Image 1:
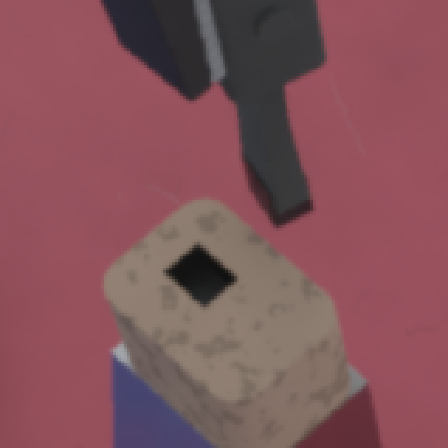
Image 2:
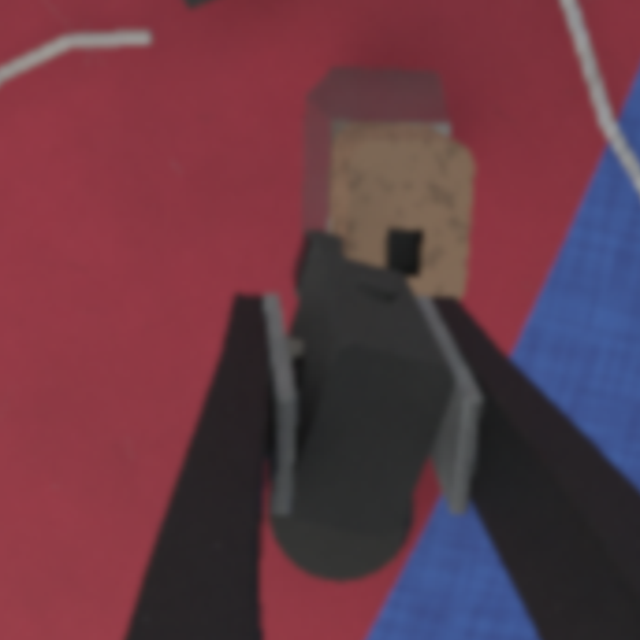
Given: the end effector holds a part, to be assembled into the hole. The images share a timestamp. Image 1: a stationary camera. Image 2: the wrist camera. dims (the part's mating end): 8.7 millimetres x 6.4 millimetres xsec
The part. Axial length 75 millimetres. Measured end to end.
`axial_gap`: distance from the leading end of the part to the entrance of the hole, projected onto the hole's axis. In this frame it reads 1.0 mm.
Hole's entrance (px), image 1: [201, 275]
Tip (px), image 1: [281, 201]
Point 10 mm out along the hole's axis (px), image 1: [190, 239]
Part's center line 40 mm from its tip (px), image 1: [244, 28]
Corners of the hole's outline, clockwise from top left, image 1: [162, 271], [198, 242], [239, 278], [204, 308]
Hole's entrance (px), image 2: [403, 252]
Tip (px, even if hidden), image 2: [315, 254]
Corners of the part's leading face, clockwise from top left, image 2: [305, 229], [337, 237], [324, 279], [292, 270]
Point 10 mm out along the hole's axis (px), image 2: [415, 267]
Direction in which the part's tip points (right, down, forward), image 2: [0.01, -0.38, 0.93]
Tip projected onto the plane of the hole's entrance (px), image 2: [314, 252]
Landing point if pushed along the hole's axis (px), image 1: [282, 205]
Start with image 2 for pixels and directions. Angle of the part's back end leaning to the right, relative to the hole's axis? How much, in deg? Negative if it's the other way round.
-2.5
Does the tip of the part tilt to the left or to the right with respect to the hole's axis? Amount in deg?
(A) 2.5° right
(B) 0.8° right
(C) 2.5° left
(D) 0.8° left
A
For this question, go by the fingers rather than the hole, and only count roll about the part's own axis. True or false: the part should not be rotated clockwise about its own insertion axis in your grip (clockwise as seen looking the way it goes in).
True
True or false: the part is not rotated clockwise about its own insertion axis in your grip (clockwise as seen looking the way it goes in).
False
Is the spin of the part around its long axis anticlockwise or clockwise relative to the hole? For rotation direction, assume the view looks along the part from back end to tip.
Clockwise
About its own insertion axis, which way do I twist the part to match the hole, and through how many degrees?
Counterclockwise, through 14.3 degrees.
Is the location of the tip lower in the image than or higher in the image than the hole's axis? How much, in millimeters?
0 mm
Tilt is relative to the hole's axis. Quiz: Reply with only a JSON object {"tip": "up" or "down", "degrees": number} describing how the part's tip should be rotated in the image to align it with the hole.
{"tip": "down", "degrees": 2.7}
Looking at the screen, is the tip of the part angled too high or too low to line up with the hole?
Too high
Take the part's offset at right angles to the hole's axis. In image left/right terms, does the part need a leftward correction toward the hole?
No
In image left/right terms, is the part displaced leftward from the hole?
Yes
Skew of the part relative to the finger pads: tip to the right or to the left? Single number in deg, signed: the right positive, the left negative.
0.0
